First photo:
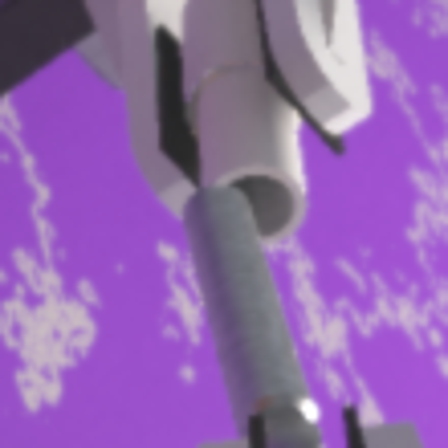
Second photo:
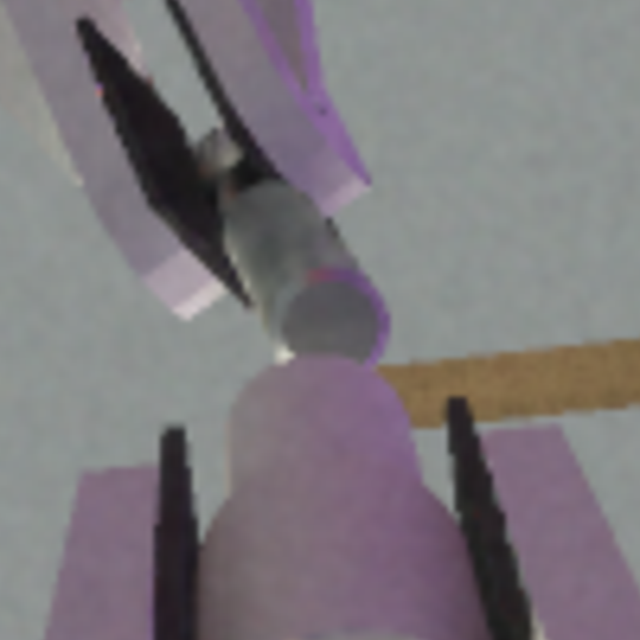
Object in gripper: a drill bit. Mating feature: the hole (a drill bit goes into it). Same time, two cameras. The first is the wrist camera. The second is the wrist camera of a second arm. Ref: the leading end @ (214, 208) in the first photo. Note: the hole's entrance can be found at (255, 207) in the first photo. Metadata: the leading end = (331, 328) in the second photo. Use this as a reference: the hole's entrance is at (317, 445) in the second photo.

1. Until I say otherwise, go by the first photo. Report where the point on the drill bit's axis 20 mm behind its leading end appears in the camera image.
(249, 331)

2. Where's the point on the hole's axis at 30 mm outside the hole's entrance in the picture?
(275, 394)

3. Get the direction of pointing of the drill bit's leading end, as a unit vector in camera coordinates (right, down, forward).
[-0.12, -0.55, 0.83]

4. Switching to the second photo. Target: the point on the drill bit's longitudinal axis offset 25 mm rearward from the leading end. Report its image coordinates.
(285, 251)

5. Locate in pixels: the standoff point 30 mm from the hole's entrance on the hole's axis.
(299, 293)

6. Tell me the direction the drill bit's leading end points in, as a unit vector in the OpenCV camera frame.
[0.01, 0.05, -1.00]

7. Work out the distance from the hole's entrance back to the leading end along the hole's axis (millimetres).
4.6

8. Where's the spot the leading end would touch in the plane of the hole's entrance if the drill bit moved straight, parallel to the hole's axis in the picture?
(334, 352)

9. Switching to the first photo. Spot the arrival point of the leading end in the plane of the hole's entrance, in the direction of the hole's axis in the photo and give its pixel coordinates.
(212, 183)

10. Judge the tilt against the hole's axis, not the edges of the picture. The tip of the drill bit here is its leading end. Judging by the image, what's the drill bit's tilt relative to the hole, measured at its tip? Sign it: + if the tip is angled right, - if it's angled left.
-7°

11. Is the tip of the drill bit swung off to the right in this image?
No.

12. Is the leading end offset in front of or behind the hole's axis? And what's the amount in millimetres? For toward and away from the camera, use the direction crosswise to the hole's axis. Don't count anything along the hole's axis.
3.8 mm in front

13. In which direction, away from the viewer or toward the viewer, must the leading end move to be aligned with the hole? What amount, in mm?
3.8 mm away

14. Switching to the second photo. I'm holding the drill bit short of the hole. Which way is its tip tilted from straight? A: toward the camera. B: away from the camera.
A

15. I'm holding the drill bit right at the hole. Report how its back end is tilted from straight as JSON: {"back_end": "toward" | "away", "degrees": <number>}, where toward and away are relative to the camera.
{"back_end": "away", "degrees": 5}
